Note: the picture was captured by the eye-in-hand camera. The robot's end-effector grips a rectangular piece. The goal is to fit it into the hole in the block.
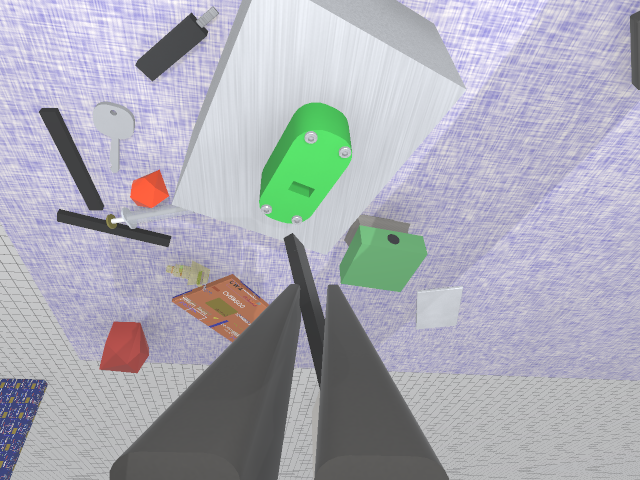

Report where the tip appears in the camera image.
(293, 241)
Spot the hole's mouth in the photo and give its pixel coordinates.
(301, 189)
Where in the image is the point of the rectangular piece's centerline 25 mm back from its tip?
(305, 285)
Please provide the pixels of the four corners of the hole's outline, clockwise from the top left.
(293, 180), (315, 189), (309, 197), (287, 189)
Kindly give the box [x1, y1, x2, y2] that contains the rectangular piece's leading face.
[283, 232, 303, 250]
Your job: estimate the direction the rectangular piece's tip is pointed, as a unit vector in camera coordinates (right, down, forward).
[-0.22, -0.68, 0.70]
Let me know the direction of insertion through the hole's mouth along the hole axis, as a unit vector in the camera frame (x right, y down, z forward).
[-0.03, -0.75, 0.66]
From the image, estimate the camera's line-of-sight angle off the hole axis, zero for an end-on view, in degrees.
42
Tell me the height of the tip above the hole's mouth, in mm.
29.5
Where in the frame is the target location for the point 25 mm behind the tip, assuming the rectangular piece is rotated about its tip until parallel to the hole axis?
(293, 289)
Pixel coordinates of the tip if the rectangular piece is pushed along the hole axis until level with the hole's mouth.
(294, 195)
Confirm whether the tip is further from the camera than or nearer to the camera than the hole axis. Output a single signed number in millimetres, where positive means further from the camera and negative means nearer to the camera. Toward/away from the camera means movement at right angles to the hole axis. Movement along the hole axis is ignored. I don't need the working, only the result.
4.2
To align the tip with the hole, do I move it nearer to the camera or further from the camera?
nearer
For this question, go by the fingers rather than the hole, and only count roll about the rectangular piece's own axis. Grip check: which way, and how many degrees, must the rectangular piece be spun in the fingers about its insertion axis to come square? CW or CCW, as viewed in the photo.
CW 26°
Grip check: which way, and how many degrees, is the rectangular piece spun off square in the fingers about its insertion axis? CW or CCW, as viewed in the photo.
CCW 26°
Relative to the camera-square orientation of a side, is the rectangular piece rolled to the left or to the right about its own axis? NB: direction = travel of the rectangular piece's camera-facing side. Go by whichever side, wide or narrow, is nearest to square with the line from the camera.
left
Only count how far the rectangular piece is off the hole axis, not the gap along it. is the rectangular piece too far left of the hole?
yes
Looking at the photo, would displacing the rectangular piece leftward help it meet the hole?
No
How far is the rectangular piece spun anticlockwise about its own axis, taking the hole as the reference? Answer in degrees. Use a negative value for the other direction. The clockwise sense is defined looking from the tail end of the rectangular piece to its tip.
-34
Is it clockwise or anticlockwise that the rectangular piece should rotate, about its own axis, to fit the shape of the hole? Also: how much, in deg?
34 deg anticlockwise
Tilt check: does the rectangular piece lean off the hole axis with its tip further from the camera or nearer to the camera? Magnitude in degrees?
4 deg further
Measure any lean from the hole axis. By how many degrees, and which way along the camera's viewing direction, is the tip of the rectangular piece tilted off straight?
4° away from the camera
